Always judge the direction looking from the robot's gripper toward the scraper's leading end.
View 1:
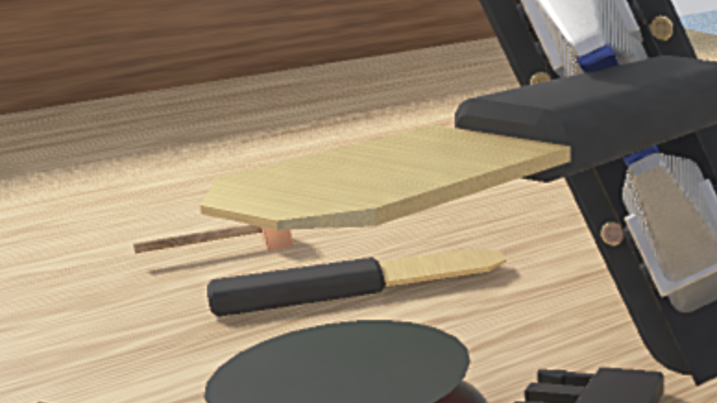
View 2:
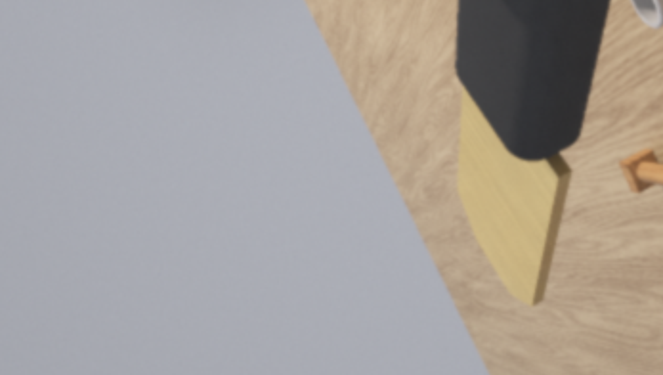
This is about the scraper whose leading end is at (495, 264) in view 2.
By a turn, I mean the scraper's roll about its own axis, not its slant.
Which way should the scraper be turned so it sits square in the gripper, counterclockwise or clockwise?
Clockwise

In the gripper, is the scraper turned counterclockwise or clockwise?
Counterclockwise
